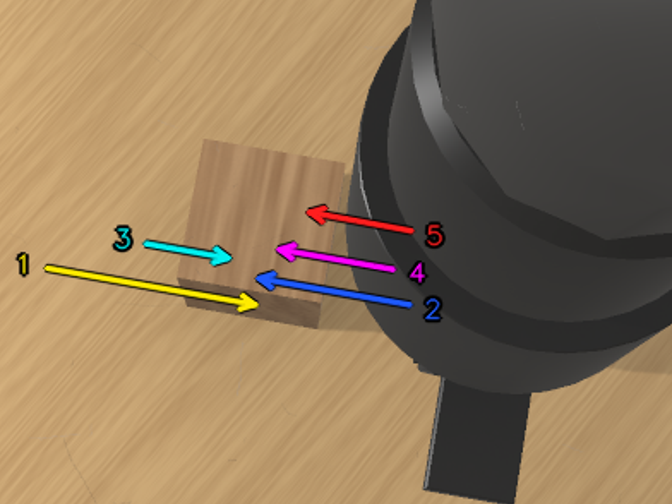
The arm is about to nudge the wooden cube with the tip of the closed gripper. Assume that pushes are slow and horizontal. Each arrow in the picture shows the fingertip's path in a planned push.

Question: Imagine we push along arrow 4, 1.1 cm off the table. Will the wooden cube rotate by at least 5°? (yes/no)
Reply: no
